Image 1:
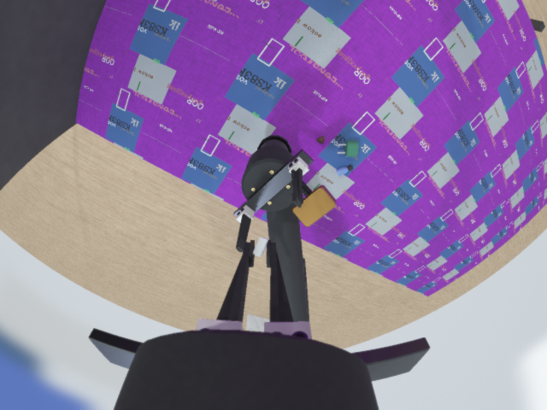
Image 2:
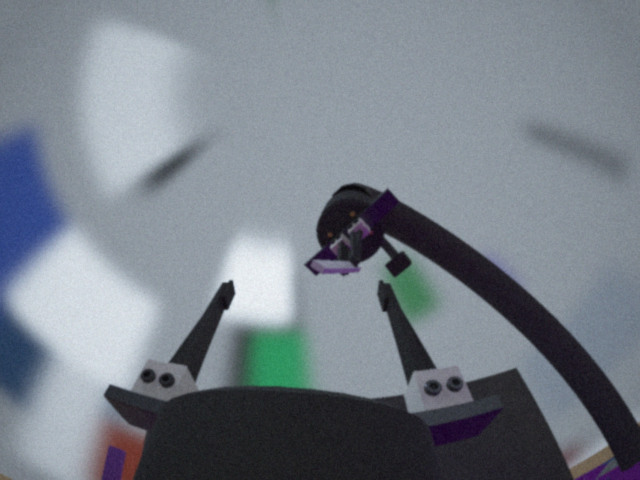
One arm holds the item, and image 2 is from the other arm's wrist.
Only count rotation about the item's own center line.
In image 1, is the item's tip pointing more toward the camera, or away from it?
away
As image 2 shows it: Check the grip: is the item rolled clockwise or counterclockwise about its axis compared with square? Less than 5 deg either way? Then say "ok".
counterclockwise
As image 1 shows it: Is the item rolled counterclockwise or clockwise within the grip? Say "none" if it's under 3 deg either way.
clockwise
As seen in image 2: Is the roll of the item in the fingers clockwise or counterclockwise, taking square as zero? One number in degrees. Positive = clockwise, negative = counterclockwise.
-22
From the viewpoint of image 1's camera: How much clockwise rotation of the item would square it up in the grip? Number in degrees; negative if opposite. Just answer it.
-22
